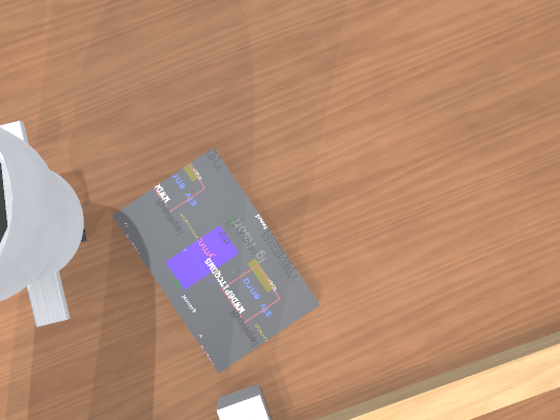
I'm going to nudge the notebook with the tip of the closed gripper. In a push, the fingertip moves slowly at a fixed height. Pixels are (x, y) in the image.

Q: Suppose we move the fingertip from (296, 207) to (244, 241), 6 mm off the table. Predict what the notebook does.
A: It slides along with almost no turn.

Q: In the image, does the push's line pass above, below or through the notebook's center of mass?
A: Through it

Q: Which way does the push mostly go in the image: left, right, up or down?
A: left
